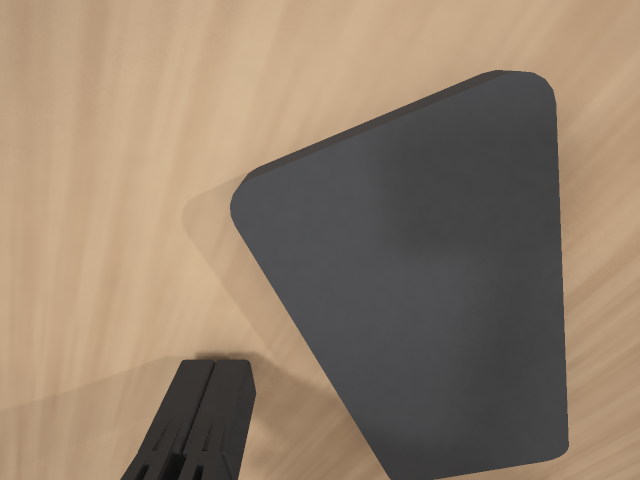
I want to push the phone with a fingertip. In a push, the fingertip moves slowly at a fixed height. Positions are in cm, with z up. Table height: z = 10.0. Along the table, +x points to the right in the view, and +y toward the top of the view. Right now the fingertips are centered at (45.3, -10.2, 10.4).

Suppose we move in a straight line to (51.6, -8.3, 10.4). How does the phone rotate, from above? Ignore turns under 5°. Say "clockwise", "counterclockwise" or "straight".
clockwise

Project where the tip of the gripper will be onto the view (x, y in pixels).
(417, 340)

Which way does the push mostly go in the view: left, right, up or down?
right

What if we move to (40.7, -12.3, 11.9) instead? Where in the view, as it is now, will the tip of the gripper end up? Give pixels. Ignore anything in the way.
(75, 456)
